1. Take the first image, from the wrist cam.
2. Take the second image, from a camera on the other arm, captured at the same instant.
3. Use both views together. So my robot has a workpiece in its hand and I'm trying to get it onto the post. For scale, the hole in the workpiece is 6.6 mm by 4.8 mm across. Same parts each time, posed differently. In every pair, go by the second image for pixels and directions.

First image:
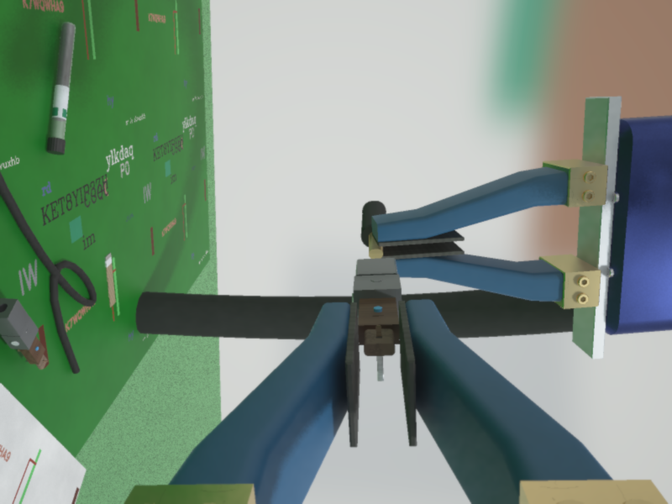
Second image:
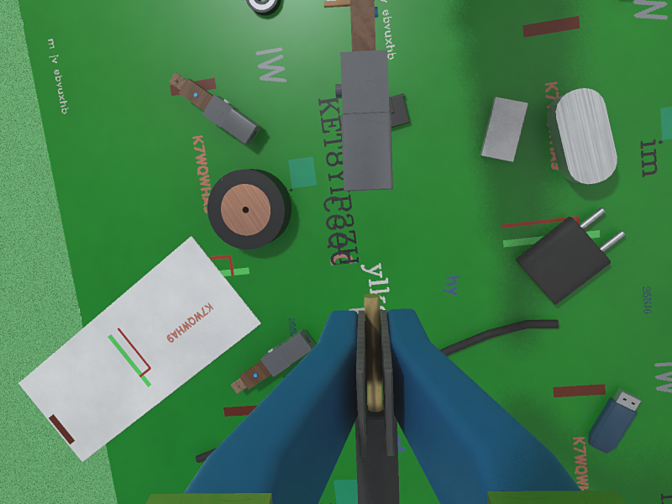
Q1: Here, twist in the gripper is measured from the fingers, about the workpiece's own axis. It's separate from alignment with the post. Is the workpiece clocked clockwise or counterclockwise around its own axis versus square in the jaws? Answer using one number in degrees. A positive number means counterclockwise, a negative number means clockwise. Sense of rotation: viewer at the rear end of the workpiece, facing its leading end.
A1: 0
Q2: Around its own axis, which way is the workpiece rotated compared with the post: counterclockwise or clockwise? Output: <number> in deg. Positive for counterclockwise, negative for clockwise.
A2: 0
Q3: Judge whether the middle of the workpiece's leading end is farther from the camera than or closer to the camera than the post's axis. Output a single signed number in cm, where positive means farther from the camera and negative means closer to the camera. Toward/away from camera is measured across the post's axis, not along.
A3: 0.00
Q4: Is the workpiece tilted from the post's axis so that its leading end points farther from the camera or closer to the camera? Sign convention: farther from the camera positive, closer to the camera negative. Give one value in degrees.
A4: 0

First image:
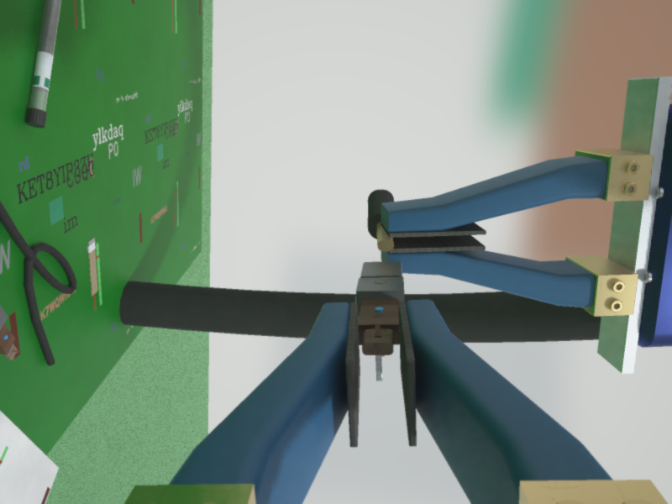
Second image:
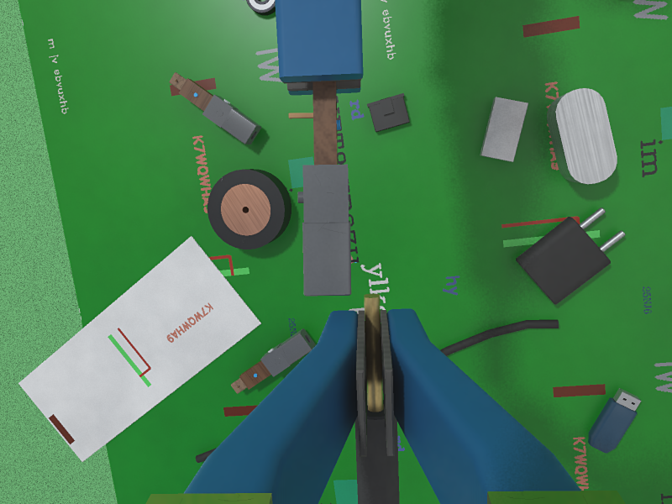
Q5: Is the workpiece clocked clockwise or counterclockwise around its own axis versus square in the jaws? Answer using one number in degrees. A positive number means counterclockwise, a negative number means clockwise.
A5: 0
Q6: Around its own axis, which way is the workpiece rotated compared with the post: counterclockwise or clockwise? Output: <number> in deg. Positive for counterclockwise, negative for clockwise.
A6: 2
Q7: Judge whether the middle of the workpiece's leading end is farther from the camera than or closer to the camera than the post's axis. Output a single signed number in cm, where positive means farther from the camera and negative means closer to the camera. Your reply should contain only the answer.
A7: 0.15
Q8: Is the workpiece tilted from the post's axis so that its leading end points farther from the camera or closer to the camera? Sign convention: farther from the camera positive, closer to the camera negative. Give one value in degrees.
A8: -2

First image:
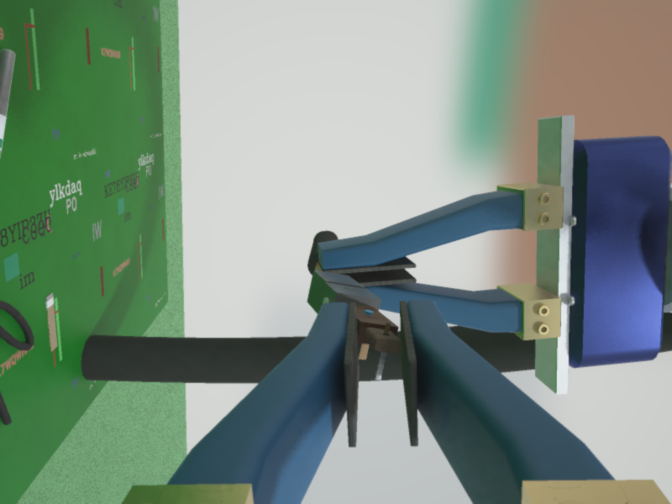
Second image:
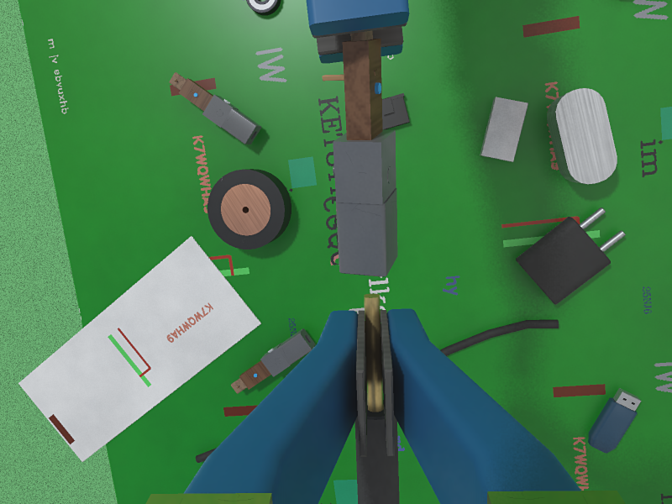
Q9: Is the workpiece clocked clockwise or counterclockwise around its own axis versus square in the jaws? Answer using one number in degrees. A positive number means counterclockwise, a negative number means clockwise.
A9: -15
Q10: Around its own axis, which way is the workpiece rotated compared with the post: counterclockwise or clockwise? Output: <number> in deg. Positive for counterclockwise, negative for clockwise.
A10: -15
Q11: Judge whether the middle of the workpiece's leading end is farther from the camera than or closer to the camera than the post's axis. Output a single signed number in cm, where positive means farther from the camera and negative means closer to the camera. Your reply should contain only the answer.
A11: -0.33
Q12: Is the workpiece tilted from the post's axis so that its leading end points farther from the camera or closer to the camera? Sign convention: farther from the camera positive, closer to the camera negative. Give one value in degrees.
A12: 15

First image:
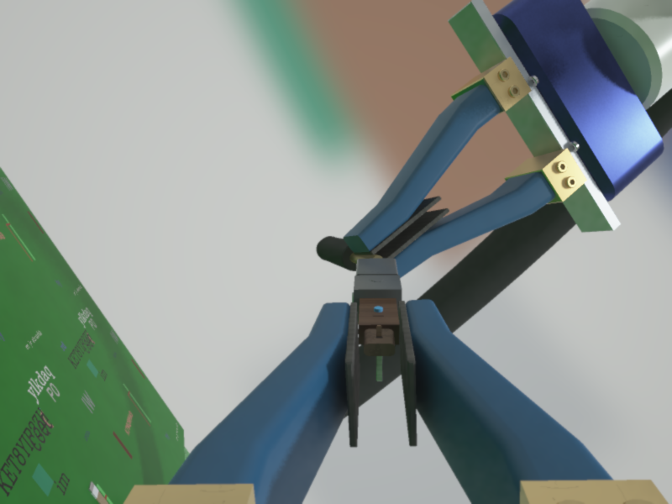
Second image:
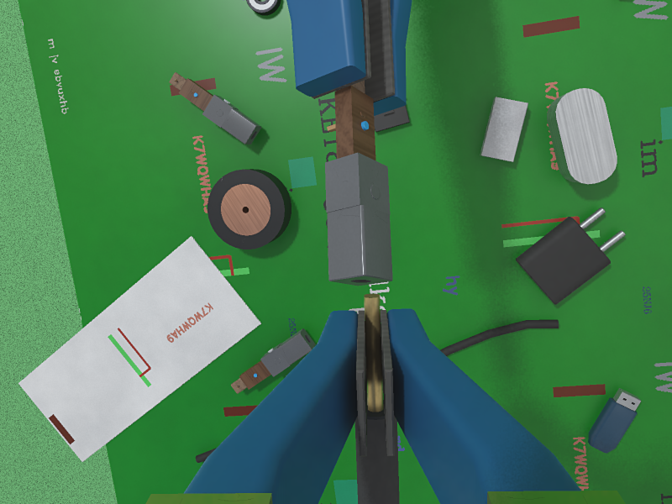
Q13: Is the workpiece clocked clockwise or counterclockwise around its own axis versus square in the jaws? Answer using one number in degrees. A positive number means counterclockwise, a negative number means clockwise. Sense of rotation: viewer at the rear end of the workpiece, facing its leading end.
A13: -2
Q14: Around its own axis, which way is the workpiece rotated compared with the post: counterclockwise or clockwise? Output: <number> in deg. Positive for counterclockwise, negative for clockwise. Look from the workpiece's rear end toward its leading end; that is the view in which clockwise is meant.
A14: -34
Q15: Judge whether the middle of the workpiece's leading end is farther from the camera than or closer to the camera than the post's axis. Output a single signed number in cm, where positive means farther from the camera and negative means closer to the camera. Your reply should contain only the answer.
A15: 0.33
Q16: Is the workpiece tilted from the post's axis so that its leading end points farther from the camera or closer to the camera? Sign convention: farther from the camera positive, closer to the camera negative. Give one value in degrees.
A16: -19

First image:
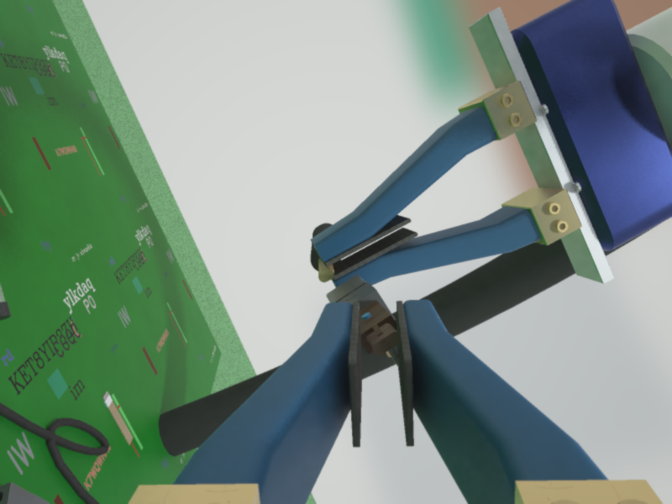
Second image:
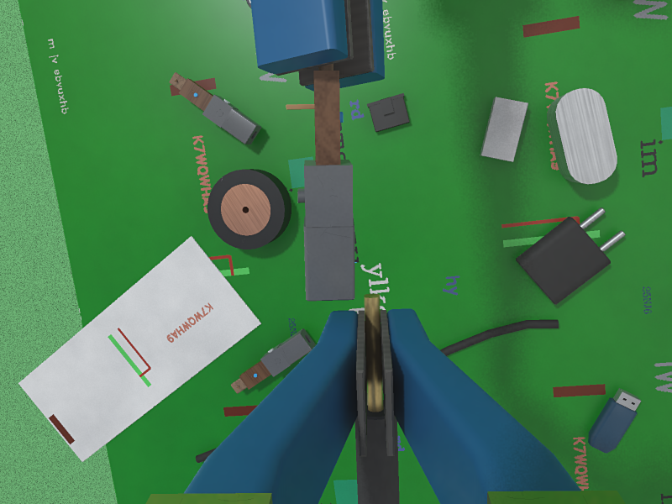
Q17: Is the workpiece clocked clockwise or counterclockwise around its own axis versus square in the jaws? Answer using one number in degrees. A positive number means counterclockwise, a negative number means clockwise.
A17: 30
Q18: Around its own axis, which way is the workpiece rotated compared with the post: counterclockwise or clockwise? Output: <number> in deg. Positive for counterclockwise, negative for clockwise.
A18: 5
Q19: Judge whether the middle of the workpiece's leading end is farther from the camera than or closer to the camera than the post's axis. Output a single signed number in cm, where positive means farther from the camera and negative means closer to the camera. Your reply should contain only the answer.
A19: -0.40
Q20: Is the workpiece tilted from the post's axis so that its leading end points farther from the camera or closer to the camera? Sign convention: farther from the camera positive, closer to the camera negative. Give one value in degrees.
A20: 7

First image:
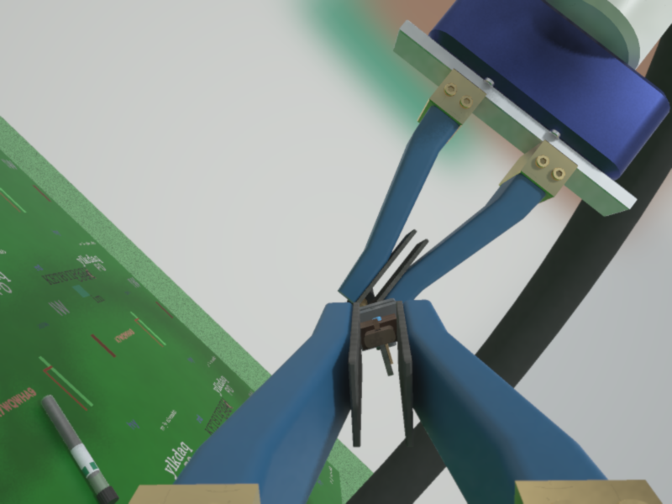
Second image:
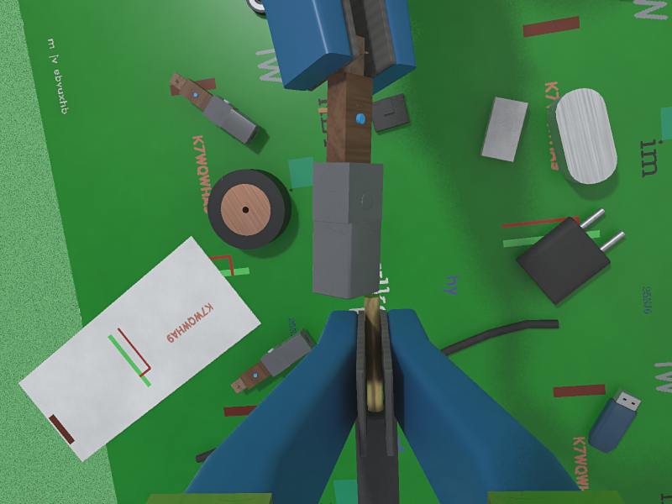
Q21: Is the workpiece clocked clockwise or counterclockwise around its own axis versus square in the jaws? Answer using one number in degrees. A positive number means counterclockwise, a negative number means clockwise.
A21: 14
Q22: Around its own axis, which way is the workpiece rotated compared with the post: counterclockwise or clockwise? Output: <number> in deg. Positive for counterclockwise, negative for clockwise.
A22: -35
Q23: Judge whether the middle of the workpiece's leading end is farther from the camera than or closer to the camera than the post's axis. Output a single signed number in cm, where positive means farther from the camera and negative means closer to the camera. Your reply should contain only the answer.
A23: -0.29
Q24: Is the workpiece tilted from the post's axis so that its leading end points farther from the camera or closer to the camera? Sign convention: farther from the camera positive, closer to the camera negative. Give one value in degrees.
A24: 1
